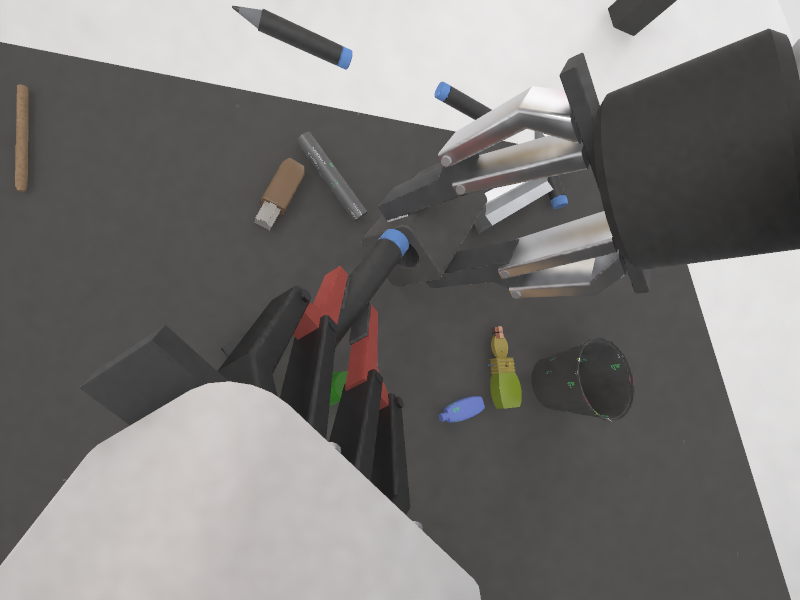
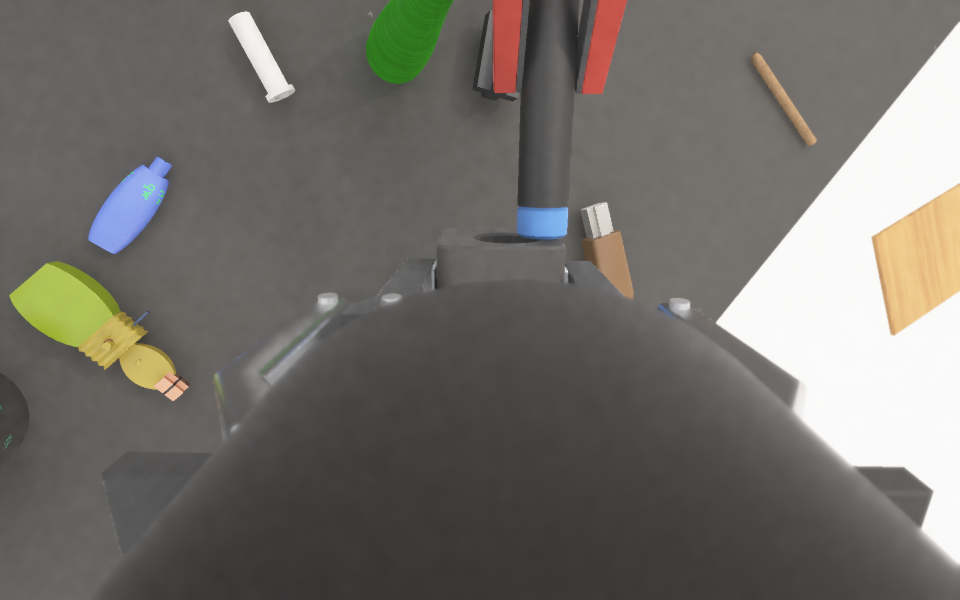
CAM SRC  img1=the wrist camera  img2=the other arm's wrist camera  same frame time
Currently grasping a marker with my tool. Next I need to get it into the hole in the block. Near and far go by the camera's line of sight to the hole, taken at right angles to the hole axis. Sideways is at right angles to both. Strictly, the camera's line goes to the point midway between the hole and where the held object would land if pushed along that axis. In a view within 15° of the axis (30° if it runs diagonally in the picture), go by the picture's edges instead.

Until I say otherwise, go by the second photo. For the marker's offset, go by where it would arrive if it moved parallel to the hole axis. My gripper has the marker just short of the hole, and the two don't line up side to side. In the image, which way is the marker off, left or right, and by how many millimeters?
Right, 10.6 mm
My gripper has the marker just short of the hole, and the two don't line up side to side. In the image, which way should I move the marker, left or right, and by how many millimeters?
Left, 10.6 mm
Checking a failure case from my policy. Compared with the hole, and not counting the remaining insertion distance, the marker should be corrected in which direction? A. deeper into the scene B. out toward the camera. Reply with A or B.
A
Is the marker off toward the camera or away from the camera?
toward the camera
